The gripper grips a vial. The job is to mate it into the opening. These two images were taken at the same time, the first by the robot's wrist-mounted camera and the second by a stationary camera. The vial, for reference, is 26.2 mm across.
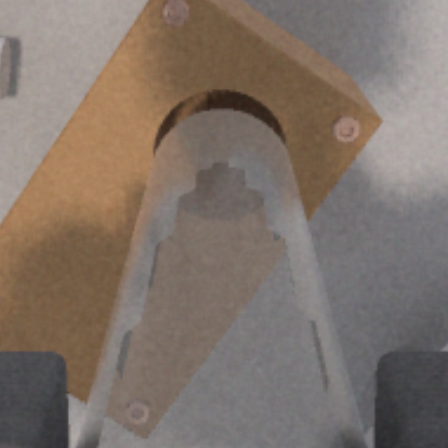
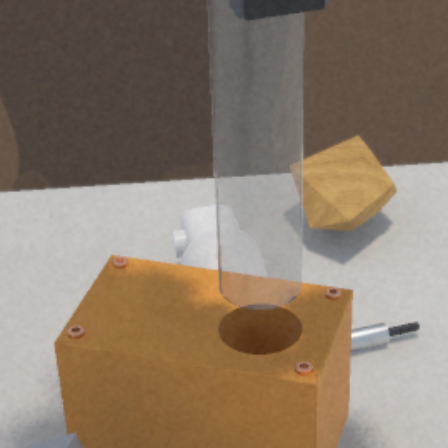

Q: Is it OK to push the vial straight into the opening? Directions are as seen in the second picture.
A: Yes. It's lined up and straight, so guide it straight in.
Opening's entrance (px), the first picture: (220, 156)
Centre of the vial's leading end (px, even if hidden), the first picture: (221, 177)
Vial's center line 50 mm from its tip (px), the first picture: (221, 274)
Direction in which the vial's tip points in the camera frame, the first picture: [0.00, -0.25, 0.97]
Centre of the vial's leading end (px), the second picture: (260, 287)
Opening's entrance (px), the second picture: (260, 328)
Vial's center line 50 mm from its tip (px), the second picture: (258, 147)
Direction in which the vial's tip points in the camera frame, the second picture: [0.00, 0.79, 0.61]
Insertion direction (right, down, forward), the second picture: [0.00, 0.79, 0.61]
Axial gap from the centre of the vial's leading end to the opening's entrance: 16.3 mm
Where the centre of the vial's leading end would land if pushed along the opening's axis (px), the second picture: (261, 328)
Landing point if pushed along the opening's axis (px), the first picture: (221, 155)

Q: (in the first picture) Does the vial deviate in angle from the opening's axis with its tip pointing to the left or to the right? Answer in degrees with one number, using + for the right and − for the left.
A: 0

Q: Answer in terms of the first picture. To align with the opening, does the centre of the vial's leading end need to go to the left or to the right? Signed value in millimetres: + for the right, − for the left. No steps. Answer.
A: -0.2
